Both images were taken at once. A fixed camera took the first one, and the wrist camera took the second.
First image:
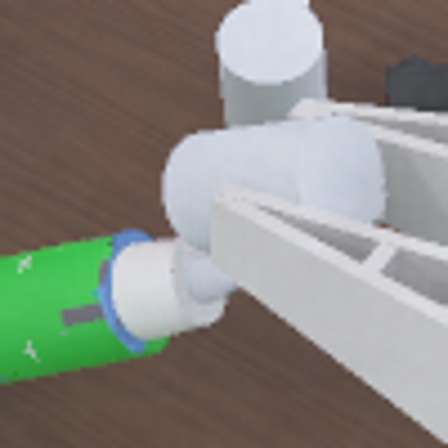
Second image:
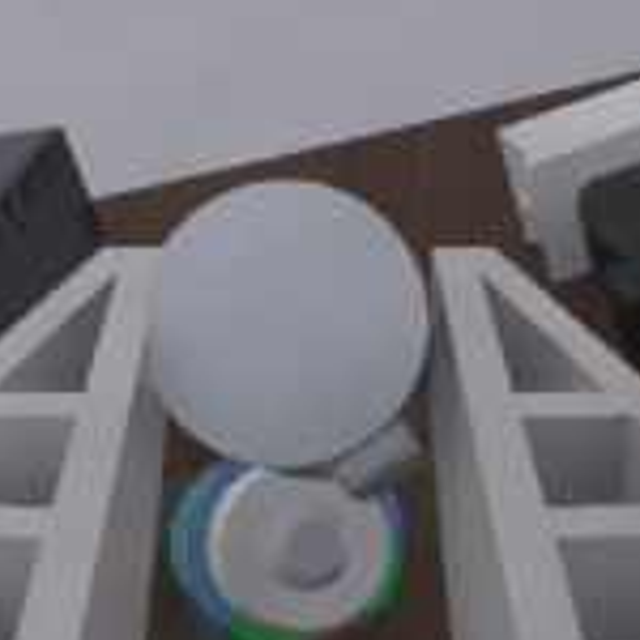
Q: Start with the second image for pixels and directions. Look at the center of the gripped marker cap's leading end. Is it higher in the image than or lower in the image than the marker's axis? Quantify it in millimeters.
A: higher, 14.6 mm
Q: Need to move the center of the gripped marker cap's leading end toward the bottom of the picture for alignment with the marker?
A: yes
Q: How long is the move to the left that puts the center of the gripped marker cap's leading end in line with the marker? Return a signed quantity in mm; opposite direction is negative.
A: 0.3
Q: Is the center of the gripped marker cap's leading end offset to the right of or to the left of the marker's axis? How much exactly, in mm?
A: right, 0.3 mm
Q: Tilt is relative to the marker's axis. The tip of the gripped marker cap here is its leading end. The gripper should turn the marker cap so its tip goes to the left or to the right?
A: So the tip goes to the left.
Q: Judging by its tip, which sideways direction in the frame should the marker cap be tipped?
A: Left
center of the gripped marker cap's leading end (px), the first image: (205,192)
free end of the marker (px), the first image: (238,272)
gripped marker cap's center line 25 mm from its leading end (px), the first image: (320,179)
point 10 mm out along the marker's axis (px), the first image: (288,261)
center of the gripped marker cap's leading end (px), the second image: (319,364)
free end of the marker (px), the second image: (314,546)
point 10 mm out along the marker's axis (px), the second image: (327,547)
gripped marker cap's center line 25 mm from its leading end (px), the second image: (289,329)
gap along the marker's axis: 1.7 mm
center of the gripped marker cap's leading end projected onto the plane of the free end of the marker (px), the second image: (317,366)
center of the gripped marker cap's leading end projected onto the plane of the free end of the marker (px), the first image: (197,194)
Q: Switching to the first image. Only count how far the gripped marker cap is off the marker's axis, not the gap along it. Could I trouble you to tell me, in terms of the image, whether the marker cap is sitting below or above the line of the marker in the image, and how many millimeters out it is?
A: Above, 13.2 mm
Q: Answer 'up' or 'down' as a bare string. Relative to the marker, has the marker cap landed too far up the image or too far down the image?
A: up
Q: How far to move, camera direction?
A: 6.2 mm away from the camera.
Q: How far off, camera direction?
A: 6.2 mm too close to the camera.
